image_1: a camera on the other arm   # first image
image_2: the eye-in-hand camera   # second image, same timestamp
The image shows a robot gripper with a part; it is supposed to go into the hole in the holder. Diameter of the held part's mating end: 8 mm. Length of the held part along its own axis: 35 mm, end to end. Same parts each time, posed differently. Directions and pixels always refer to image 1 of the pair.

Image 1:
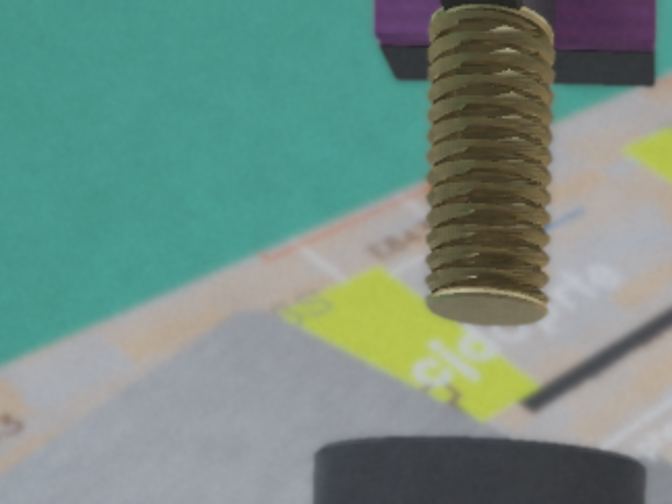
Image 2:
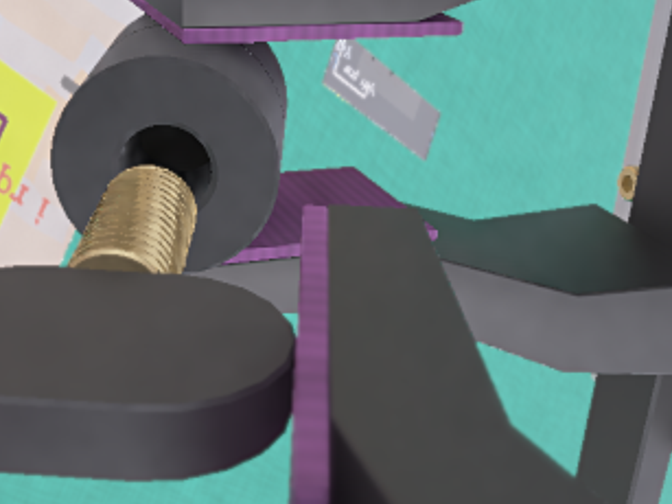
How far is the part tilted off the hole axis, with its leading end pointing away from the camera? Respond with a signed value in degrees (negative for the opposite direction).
0.0
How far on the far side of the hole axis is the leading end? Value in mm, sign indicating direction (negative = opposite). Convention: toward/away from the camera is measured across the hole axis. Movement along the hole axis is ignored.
0.0
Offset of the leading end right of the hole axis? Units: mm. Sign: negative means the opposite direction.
0.0
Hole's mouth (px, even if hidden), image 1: (484, 458)

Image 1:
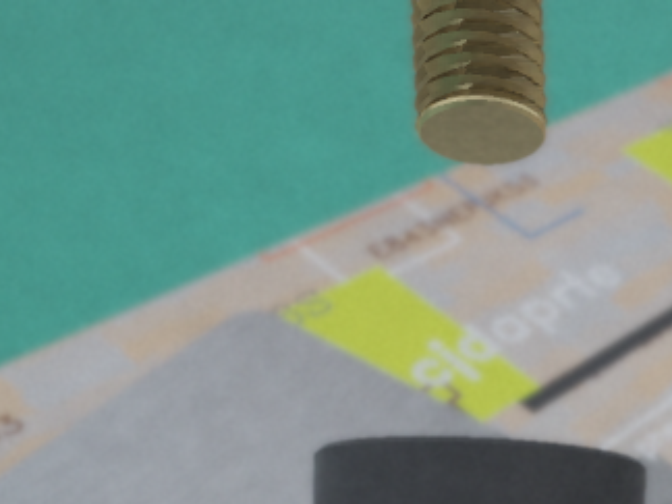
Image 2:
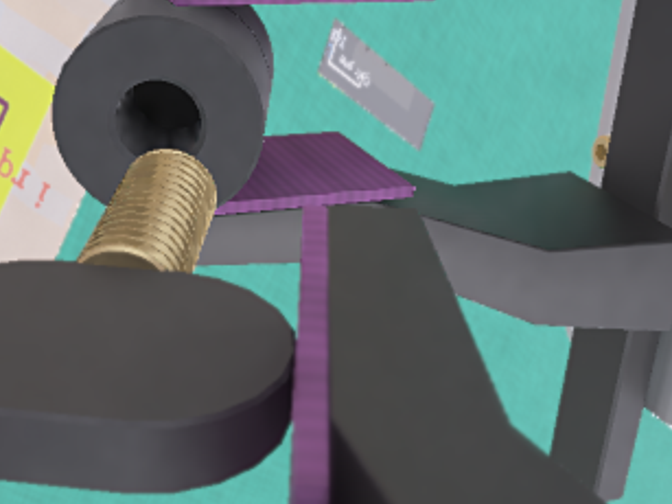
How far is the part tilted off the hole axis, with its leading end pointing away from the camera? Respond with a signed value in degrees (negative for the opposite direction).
-4.3
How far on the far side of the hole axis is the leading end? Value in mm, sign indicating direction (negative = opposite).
-3.6
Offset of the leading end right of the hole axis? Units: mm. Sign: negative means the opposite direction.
-0.5
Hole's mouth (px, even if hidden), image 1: (484, 458)

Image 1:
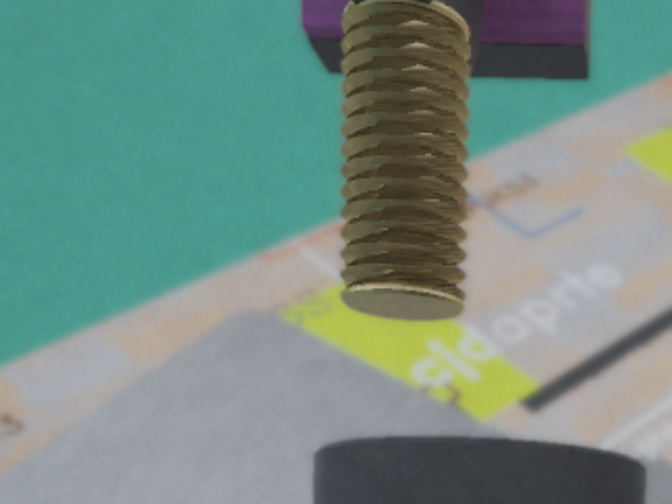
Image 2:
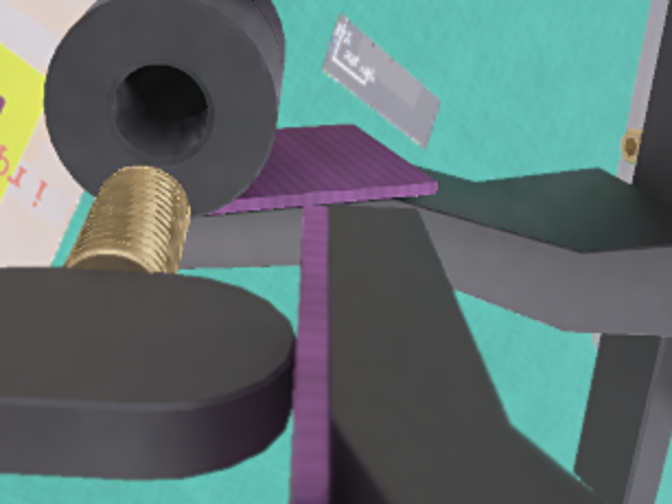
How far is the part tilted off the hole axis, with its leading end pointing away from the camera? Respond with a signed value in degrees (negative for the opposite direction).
1.1
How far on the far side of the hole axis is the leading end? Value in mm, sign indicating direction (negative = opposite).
1.2
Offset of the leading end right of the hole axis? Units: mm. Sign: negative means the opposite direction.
-5.2
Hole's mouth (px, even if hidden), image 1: (484, 458)
